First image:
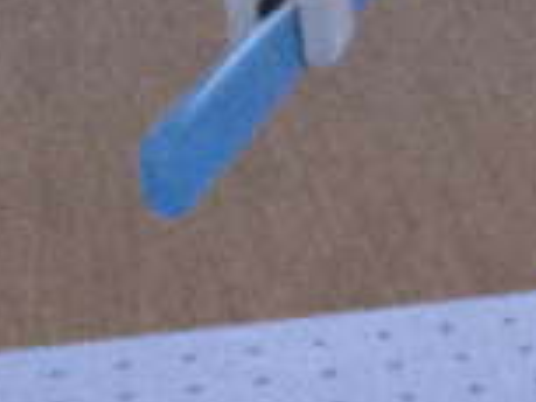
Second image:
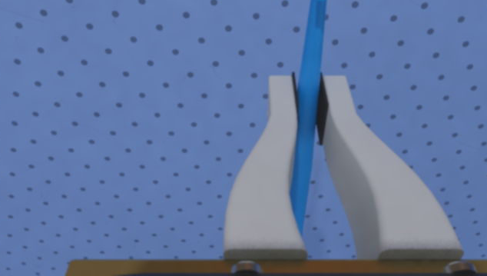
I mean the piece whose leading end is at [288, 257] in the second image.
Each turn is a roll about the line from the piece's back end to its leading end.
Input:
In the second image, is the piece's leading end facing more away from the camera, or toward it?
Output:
Away

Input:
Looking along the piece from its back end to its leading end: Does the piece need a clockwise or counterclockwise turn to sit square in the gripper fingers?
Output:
Counterclockwise

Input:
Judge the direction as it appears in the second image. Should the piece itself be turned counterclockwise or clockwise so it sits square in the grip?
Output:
Counterclockwise

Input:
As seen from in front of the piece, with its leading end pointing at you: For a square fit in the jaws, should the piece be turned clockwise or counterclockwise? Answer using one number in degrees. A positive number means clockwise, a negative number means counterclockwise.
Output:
7.1

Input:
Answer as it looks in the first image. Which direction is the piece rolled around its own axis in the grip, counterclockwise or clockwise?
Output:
Counterclockwise
